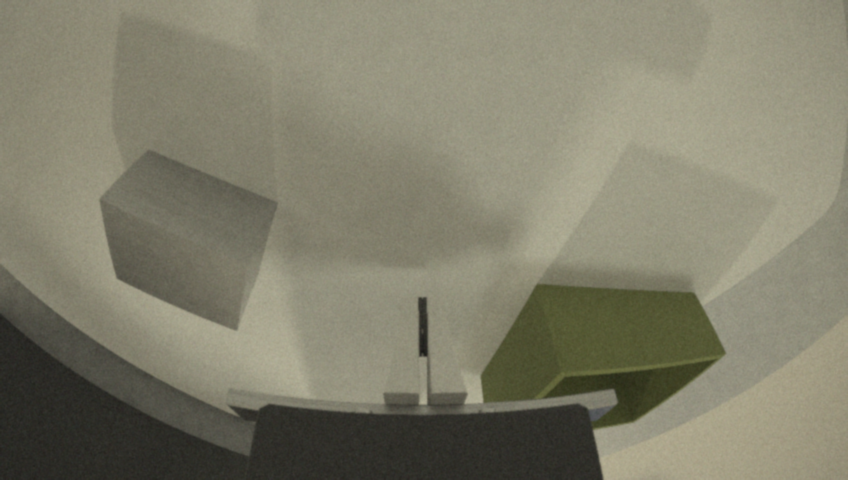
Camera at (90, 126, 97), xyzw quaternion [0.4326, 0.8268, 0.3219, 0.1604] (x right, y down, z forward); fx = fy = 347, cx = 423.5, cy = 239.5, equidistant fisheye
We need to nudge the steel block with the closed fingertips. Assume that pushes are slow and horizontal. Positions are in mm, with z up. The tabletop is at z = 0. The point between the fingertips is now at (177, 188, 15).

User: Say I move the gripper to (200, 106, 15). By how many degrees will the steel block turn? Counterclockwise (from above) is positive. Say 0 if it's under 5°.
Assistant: 0

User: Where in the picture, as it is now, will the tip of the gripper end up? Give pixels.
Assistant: (209, 248)

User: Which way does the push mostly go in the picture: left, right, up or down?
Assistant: left

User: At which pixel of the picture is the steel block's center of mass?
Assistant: (187, 242)
